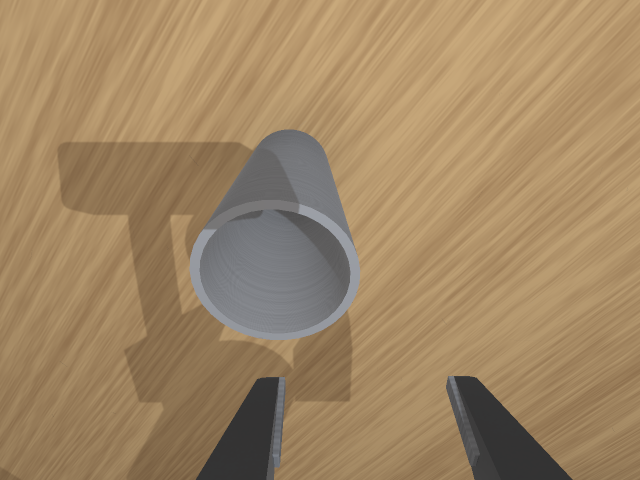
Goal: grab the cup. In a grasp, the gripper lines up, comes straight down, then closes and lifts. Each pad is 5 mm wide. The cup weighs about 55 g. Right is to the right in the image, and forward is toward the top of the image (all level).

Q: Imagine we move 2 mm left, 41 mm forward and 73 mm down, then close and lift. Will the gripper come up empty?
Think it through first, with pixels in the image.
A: Open fingertips: (287, 159) and (409, 159)
Their height above the table: 73 mm
Way in: a finger hits the cup at (278, 202).
Answer: Yes.

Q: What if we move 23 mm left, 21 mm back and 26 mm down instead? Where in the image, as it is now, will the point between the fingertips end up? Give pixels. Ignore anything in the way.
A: (293, 365)

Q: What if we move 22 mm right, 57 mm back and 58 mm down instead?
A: (396, 370)

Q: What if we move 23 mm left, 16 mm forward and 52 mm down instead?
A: (294, 242)

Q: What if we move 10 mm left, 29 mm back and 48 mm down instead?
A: (326, 339)

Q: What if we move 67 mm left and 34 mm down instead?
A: (169, 308)

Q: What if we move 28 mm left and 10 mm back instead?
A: (270, 406)

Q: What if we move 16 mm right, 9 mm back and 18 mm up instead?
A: (430, 456)

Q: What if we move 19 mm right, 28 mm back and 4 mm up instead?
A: (423, 452)
